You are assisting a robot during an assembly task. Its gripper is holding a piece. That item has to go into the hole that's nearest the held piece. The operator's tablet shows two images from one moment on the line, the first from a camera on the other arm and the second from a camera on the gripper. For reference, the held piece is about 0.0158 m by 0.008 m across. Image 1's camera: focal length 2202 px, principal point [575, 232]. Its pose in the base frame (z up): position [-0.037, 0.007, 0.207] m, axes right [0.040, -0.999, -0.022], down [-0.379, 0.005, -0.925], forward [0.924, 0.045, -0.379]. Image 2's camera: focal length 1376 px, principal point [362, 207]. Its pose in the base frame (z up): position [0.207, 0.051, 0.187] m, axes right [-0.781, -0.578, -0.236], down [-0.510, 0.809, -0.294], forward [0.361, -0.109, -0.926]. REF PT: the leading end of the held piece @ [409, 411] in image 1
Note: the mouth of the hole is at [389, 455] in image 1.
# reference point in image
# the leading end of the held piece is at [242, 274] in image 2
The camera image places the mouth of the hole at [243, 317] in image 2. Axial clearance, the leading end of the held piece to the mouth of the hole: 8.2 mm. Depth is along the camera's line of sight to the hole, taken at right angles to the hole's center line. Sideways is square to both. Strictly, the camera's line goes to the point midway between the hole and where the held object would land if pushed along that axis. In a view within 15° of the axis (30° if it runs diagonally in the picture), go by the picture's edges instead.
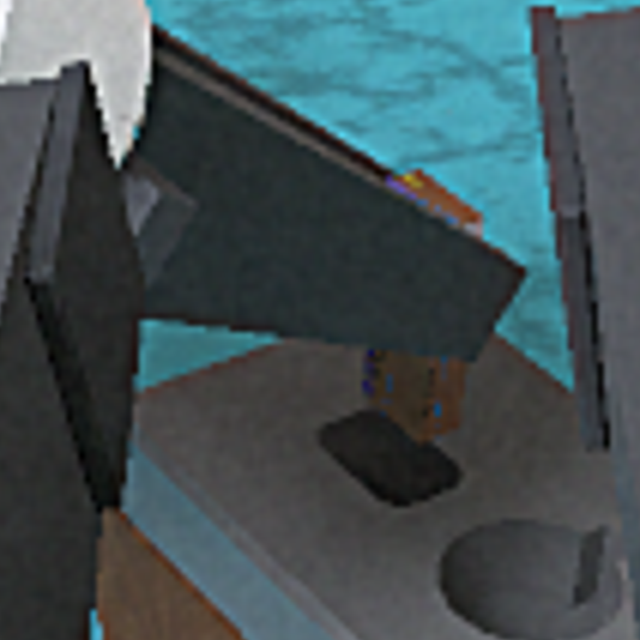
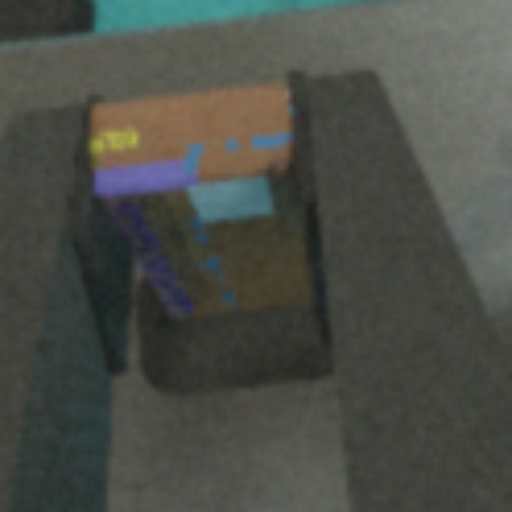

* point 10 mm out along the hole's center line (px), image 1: [394, 404]
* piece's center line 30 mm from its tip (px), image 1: [426, 248]
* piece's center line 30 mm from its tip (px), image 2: [205, 174]
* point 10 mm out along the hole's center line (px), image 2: [233, 293]
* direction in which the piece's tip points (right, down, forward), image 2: [0.02, 0.33, 0.94]
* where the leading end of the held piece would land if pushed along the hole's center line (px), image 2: [250, 295]
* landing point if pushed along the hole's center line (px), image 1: [405, 453]
